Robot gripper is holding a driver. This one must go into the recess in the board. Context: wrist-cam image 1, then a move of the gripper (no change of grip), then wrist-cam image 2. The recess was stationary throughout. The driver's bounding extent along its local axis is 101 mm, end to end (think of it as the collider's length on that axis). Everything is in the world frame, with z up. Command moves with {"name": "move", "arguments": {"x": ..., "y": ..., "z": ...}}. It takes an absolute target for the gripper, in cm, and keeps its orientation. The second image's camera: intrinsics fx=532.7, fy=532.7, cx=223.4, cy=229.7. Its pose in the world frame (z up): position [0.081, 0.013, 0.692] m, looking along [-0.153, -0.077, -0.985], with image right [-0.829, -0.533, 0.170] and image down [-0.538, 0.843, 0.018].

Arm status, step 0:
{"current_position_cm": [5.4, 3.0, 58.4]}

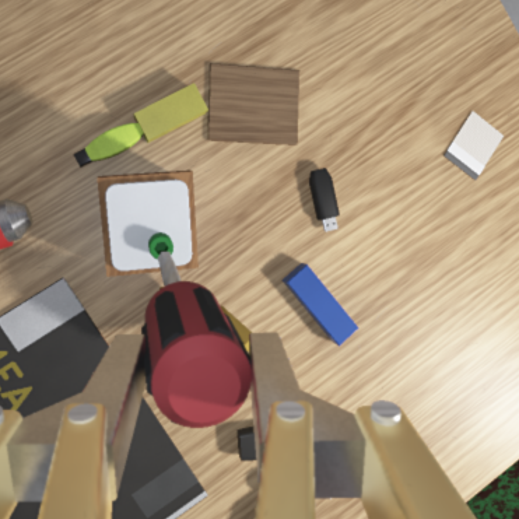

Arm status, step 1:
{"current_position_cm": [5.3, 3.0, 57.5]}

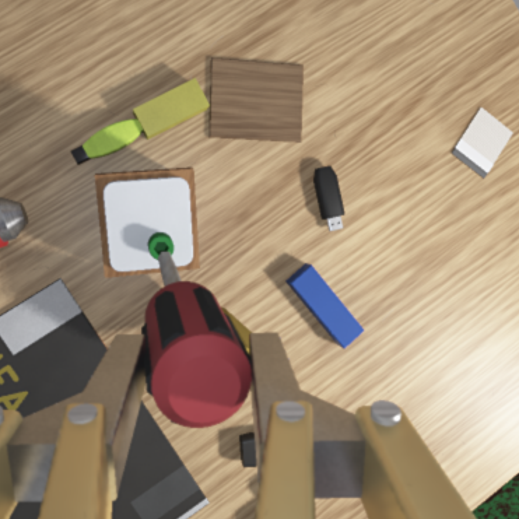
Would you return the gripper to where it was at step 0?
{"name": "move", "arguments": {"x": 5.4, "y": 3.0, "z": 58.4}}
